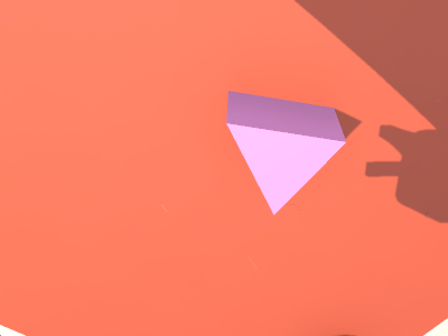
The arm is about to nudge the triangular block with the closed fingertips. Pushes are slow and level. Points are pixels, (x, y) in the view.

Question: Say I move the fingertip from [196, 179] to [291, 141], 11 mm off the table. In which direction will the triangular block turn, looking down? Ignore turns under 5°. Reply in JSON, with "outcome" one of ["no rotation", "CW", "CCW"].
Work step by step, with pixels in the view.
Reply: In the view, it goes mostly right.
The center of mass is at [280, 143]. Projected to the push's height, it's at [278, 135].
The push's line passes below the center of mass.
Pushing right, below the center of mass, turns it counterclockwise.
Answer: {"outcome": "CCW"}
